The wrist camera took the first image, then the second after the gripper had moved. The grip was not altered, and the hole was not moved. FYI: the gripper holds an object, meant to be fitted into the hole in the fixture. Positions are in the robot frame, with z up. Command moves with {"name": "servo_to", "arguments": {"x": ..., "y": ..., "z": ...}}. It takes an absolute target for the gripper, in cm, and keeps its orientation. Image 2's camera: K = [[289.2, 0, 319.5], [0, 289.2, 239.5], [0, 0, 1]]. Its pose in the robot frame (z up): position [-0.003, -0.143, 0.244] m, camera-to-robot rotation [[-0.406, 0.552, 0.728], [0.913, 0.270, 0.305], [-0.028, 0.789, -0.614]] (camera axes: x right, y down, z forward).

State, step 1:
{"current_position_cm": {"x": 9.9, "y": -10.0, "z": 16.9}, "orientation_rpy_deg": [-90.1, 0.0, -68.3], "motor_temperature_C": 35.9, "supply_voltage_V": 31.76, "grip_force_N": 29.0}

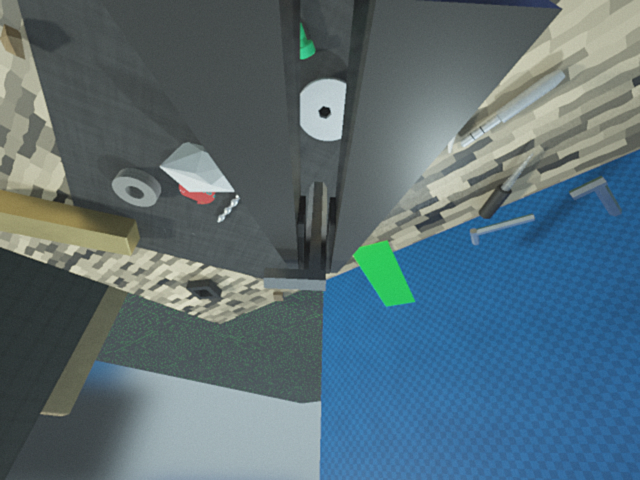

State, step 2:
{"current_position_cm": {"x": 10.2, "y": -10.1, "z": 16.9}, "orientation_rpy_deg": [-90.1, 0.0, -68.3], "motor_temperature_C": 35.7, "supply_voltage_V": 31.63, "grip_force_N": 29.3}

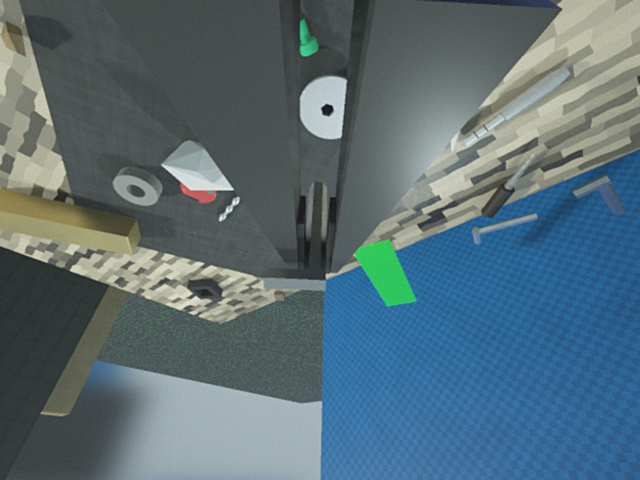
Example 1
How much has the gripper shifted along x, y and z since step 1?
{"x": 0.3, "y": -0.1, "z": 0.0}
